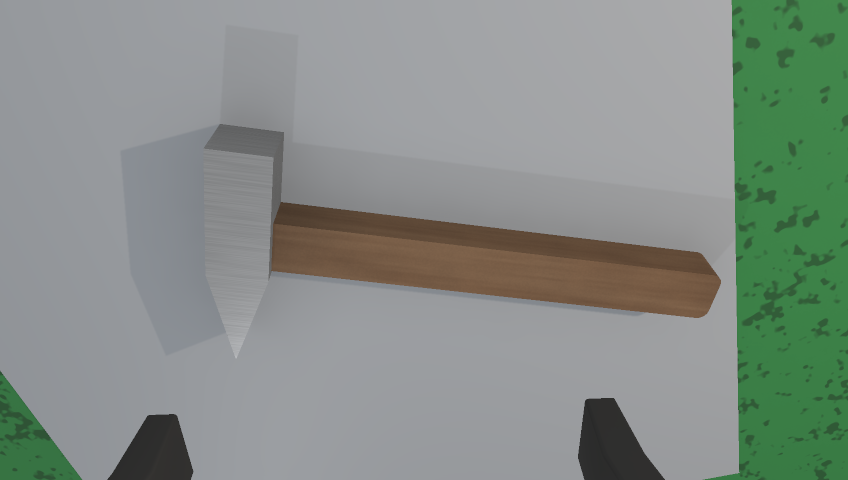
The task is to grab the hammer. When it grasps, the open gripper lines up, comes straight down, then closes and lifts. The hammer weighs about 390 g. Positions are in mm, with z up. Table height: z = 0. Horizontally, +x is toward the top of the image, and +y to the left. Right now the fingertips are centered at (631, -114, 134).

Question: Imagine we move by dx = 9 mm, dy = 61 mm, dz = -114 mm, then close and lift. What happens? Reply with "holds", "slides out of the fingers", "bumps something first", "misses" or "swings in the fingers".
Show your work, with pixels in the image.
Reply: Open fingertips: (103, 194) and (352, 186)
Their height above the table: 20 mm
Way in: clear.
The fingers overlap it by 5 mm from their tips.
Width at the pads: 25 mm
Once gripped, the pads press on it head-on.
Weight: about 390 g
Center of mass: (274, 233), 25 mm horizontally from the middle of where it's gripped
The pads can hold that.
Answer: holds

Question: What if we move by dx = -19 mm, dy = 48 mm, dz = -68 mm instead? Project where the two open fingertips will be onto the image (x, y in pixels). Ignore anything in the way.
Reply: (110, 332) and (387, 322)

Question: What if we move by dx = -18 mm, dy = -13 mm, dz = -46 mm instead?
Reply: (280, 371) and (582, 360)

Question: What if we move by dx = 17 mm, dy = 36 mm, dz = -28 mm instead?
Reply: (64, 318) and (427, 305)

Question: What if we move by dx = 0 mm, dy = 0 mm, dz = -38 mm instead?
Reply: (223, 342) and (551, 330)

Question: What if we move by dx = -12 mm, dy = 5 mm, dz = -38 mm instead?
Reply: (212, 372) and (529, 360)

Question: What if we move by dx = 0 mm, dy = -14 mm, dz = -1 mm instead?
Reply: (245, 440) and (638, 425)
